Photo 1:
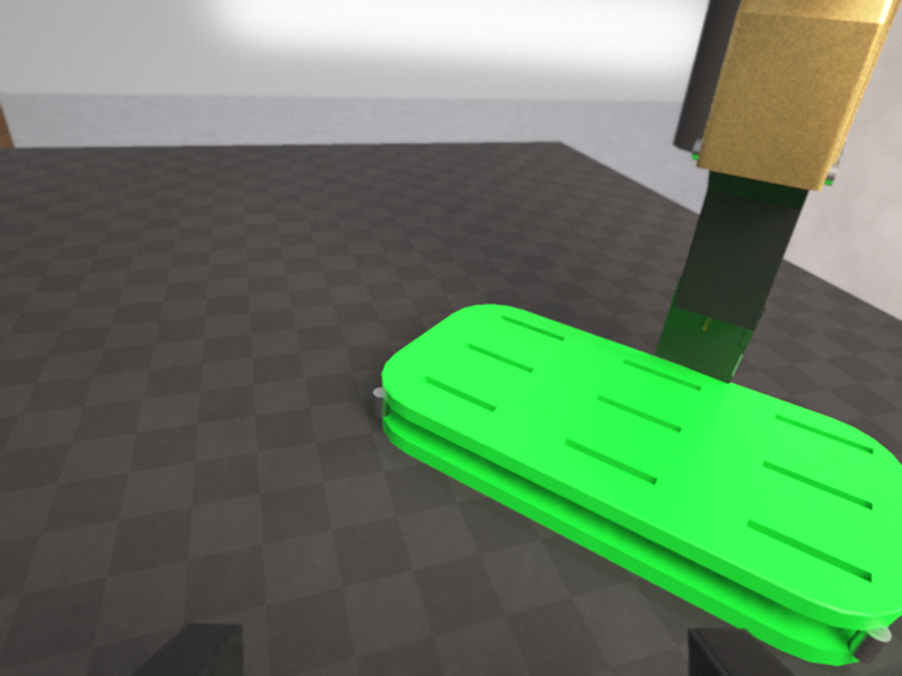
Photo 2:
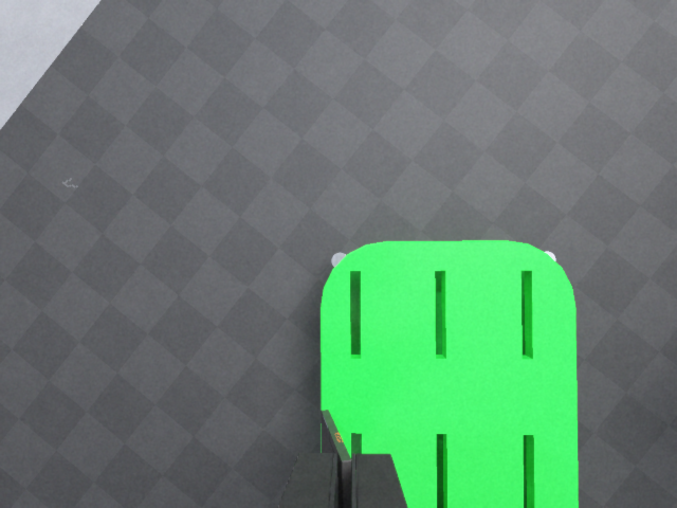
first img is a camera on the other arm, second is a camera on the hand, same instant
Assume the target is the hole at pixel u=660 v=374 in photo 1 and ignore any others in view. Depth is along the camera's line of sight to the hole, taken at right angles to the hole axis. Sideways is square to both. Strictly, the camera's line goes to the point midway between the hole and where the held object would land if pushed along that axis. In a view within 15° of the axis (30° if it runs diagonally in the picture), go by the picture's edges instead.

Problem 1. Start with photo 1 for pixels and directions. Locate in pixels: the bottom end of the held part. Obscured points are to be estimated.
(691, 367)

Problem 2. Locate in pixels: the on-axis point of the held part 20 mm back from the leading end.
(709, 321)

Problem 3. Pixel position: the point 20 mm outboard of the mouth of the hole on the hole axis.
(677, 320)

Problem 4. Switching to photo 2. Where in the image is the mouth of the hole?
(356, 477)

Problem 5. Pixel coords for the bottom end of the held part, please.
(325, 453)

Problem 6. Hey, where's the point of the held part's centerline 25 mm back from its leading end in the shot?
(341, 503)

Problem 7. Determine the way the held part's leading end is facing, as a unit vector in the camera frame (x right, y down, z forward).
[-0.18, 0.07, 0.98]

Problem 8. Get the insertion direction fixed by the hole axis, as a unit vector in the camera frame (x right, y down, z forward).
[0.03, 0.01, 1.00]

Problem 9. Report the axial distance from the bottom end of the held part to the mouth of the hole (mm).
1.0 mm

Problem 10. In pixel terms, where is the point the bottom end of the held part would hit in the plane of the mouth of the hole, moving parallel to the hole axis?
(325, 451)

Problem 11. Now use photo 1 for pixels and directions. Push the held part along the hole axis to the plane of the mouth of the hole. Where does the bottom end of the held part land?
(690, 370)

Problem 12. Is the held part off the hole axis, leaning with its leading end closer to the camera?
no

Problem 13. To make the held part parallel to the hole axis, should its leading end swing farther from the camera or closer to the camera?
closer

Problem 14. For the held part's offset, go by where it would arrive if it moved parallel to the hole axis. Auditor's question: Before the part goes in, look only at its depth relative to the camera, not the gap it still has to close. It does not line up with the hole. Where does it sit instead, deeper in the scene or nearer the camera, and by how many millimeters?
Deeper in the scene, 8.0 mm

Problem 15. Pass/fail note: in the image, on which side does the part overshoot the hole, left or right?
Right
